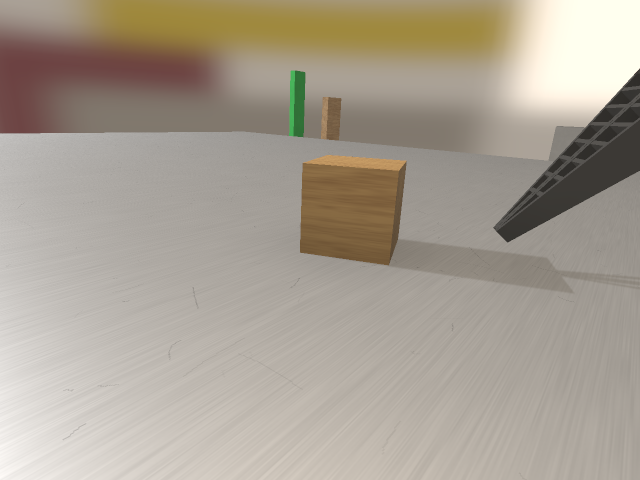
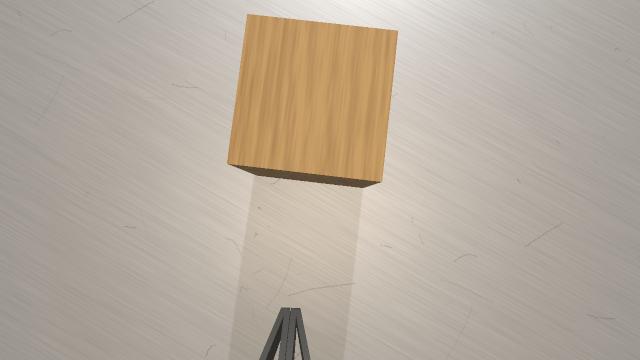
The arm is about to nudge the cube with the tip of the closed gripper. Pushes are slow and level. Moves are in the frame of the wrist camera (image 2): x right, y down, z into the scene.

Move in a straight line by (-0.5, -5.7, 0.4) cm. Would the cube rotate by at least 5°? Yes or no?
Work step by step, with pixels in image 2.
The push goes from (291, 313) to (277, 154).
In image 2, it goes mostly up.
The center of mass is at (315, 115). Projected to the push's height, it's at (315, 120).
The push's line passes left of the center of mass.
Pushing up, left of the center of mass, turns it clockwise.
Answer: Yes
